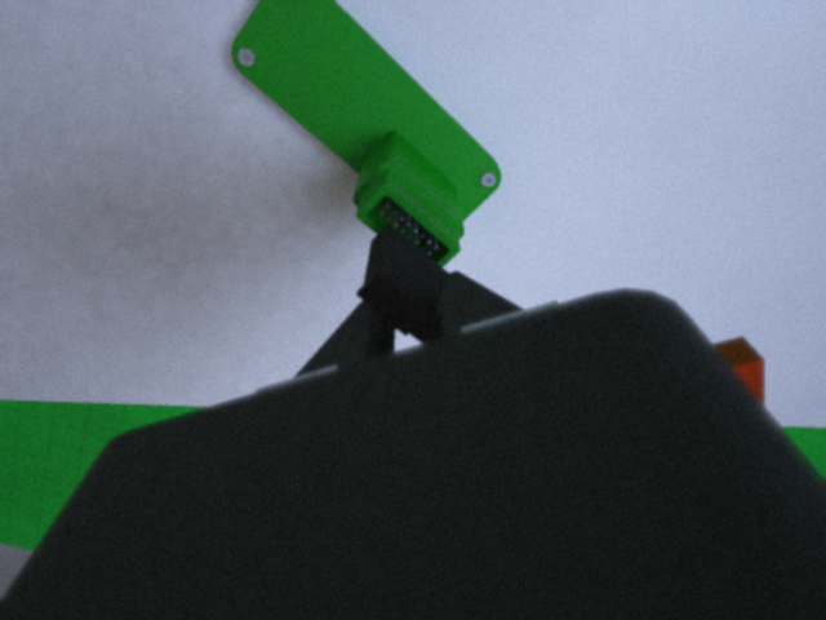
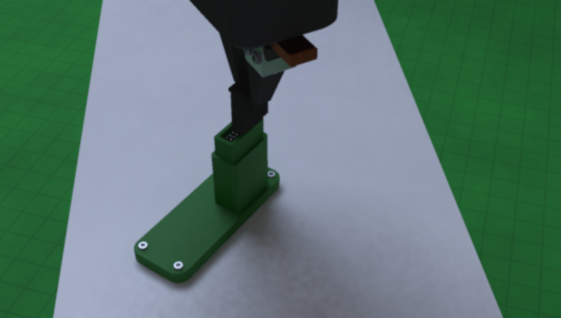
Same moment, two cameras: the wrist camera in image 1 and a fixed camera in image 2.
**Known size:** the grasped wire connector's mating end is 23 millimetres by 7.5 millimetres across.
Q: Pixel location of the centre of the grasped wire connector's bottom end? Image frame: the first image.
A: [411, 258]
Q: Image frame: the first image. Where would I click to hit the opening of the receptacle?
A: [409, 233]
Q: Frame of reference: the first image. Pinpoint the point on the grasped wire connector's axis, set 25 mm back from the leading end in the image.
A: [410, 310]
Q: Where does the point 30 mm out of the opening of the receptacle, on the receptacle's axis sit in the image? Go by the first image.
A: [407, 292]
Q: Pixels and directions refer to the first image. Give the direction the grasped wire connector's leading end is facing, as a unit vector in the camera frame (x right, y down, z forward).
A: [0.01, -0.54, 0.84]
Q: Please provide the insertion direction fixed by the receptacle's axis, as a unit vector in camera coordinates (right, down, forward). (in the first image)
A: [0.00, -0.53, 0.85]
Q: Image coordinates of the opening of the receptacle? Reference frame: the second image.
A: [239, 127]
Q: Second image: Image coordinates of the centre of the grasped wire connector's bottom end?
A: [250, 121]
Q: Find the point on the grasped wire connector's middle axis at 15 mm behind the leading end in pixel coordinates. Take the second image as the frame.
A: [250, 98]
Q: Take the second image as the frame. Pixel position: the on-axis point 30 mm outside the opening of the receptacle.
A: [237, 79]
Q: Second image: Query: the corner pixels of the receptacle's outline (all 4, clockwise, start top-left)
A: [218, 136], [246, 113], [258, 118], [231, 142]
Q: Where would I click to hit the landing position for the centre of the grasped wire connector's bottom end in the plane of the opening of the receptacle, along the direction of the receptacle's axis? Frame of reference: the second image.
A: [250, 125]
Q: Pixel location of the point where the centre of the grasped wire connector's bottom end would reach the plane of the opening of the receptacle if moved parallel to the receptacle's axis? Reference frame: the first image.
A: [411, 253]
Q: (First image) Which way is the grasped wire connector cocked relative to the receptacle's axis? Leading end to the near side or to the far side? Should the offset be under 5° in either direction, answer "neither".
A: neither
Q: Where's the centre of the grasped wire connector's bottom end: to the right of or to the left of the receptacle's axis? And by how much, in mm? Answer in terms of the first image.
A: Right, 1 mm
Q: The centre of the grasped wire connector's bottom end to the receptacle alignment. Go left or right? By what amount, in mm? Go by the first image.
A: Left, 1 mm
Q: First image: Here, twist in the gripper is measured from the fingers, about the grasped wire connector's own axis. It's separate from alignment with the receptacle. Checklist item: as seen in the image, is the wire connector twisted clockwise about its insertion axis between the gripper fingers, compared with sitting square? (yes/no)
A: No
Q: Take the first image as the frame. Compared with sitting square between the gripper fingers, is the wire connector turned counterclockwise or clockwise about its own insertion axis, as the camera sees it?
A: Counterclockwise
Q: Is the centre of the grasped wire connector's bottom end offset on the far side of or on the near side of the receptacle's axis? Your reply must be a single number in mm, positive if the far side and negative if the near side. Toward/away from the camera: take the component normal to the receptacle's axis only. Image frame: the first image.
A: 6
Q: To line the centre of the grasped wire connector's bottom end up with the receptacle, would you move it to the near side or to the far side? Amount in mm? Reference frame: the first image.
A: Near side, 6 mm
